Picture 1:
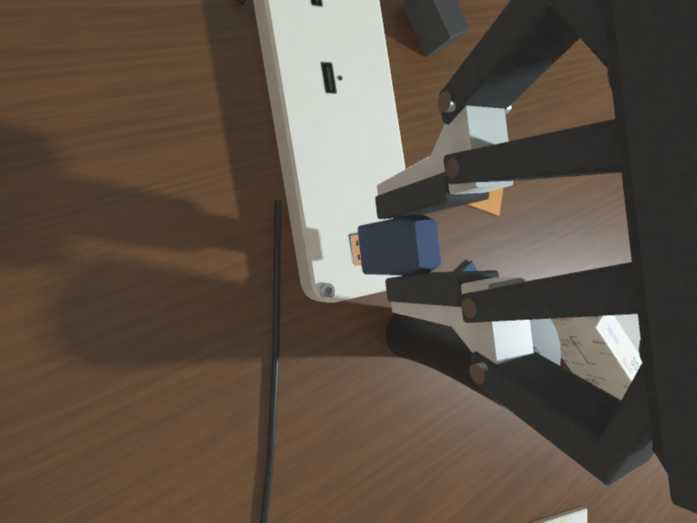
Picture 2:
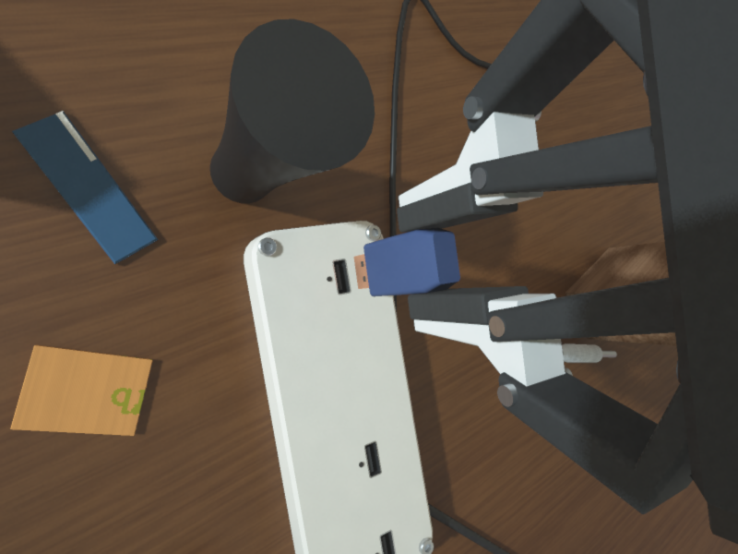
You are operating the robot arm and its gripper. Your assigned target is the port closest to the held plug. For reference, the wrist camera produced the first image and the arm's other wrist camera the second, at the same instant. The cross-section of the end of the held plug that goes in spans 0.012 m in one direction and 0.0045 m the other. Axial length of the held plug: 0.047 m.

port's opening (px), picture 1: (356, 248)
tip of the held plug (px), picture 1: (356, 250)
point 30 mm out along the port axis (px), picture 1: (396, 243)
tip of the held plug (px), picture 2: (360, 272)
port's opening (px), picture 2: (341, 276)
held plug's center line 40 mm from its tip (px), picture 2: (429, 260)
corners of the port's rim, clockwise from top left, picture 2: (333, 261), (344, 259), (350, 291), (338, 294)
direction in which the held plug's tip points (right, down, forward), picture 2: [-0.51, 0.08, 0.86]
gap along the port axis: 8.0 mm
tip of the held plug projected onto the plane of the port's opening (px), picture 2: (351, 273)
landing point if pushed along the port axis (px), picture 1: (347, 251)
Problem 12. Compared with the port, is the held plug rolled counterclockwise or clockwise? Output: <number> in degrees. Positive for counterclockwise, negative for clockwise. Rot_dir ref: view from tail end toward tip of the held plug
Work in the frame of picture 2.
-3
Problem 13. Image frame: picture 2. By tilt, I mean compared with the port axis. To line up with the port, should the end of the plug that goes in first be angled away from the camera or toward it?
away
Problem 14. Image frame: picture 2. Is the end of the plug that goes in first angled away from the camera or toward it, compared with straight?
toward
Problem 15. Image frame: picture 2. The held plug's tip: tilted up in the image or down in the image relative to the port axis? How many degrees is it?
down, 1 degree
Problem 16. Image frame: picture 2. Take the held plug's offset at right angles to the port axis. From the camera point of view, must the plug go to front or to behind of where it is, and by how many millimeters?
To front, 4.1 mm
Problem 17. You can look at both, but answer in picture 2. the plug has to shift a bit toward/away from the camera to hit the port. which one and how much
toward, 4.1 mm
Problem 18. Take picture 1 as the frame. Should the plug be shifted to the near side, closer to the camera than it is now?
No
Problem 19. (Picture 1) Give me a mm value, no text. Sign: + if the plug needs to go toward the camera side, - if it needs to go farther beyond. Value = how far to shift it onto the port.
-4.1
